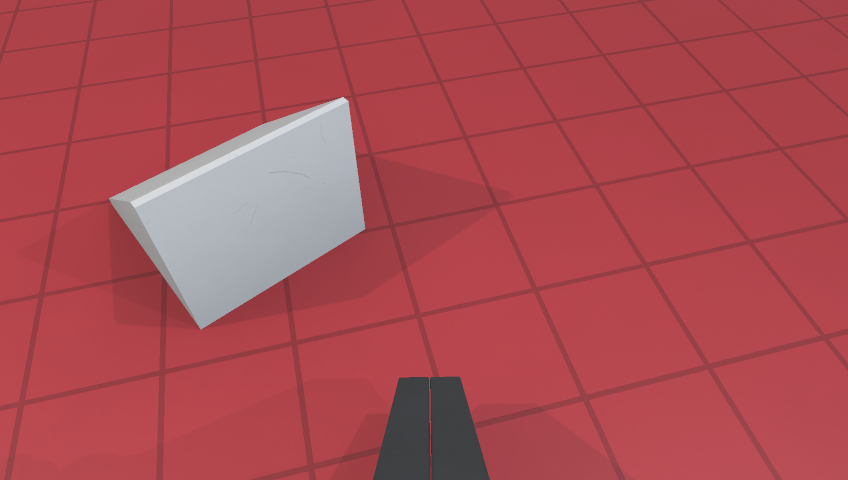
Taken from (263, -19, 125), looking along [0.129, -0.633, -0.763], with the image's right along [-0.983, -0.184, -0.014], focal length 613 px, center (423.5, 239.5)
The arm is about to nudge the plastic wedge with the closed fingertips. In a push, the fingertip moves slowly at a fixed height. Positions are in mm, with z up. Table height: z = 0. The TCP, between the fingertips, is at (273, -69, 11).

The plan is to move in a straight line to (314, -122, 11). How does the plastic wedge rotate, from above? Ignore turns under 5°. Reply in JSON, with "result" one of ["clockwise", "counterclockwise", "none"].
{"result": "counterclockwise"}
